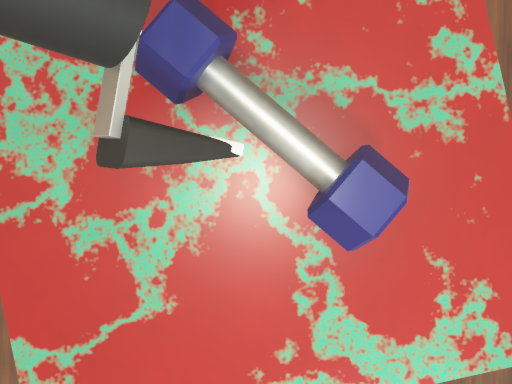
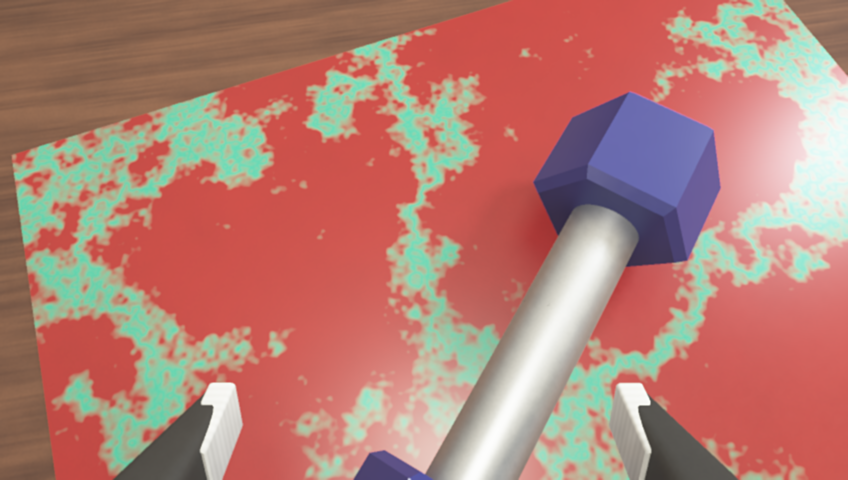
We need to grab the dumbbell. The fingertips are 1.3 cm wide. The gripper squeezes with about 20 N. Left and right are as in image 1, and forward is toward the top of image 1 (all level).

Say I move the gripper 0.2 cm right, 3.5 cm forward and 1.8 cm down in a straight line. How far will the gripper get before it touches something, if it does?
About 2.0 cm
